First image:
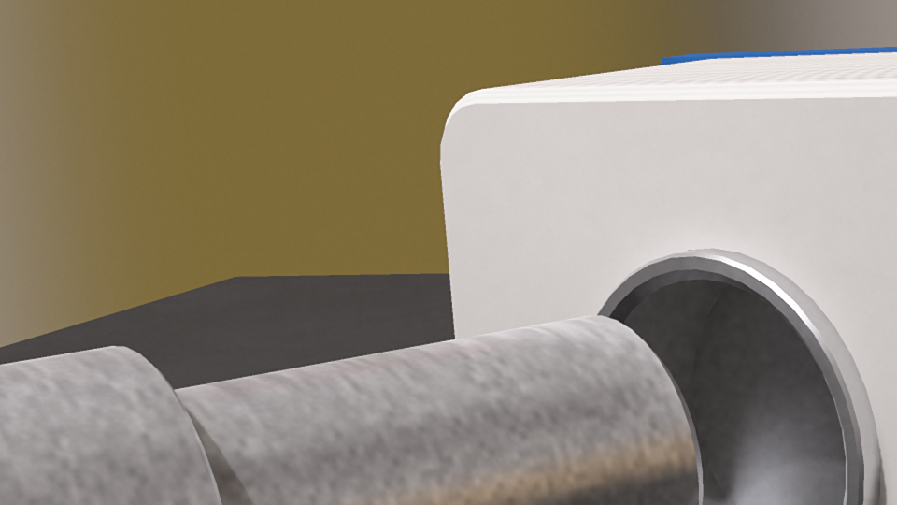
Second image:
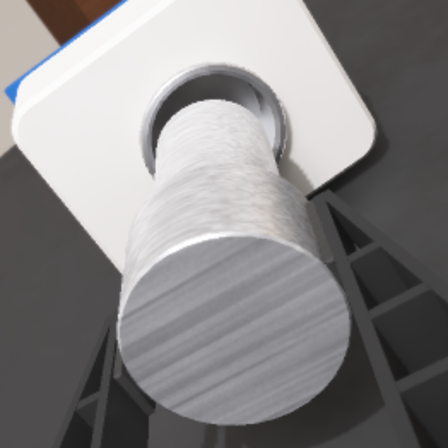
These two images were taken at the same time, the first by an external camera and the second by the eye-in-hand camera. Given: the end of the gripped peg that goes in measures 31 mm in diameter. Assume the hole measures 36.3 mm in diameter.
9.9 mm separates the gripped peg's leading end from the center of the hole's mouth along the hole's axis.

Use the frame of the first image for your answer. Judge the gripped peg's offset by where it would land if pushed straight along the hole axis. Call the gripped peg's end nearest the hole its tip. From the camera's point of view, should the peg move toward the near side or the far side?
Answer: Toward the near side.
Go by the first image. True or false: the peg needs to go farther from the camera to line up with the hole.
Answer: False
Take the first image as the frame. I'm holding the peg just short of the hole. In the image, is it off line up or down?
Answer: up
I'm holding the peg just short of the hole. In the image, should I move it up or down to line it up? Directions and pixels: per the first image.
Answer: down
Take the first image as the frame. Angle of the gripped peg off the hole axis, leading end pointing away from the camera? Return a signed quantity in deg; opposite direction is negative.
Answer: -10
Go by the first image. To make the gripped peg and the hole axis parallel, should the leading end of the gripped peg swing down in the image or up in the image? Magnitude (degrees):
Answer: 3° up
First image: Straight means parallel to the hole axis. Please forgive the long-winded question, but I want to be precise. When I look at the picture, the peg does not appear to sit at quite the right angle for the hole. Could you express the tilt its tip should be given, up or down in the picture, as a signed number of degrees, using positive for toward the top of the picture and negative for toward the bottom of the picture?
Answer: +3°
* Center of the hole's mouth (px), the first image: (708, 443)
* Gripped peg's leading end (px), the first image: (628, 453)
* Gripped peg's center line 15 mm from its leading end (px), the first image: (510, 479)
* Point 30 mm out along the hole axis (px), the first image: (508, 503)
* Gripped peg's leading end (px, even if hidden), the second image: (212, 151)
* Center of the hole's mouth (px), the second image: (214, 138)
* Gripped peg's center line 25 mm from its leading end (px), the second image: (217, 190)
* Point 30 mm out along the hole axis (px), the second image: (239, 169)
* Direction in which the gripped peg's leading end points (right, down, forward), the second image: [0.03, -0.44, 0.90]
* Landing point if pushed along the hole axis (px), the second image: (205, 141)
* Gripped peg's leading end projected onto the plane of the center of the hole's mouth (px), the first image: (690, 435)
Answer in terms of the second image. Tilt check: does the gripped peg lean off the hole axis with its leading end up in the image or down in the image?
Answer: Up
